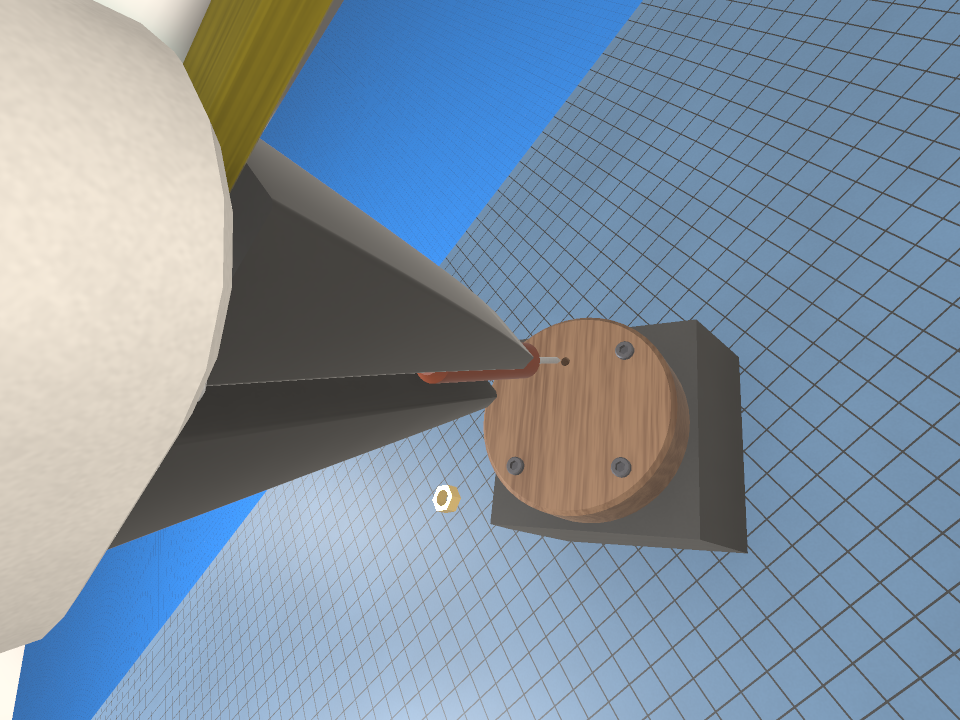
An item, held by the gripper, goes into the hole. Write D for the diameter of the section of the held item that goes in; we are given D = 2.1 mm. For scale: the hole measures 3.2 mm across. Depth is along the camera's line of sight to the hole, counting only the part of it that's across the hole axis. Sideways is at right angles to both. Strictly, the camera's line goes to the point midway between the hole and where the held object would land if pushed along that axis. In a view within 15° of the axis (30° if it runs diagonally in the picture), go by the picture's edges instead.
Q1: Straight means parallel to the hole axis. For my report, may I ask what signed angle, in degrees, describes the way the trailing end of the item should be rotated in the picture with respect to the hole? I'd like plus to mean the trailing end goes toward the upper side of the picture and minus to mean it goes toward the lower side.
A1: +16°
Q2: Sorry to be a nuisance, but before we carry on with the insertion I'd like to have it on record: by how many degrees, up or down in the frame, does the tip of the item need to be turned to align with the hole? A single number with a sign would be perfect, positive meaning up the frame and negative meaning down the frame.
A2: -16°
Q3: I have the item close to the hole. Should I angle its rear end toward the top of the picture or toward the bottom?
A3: Top
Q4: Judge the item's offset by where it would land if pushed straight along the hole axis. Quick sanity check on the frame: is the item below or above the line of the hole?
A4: Below
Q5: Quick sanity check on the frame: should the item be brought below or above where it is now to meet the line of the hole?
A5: Above
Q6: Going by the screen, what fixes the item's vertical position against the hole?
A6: Bring it higher
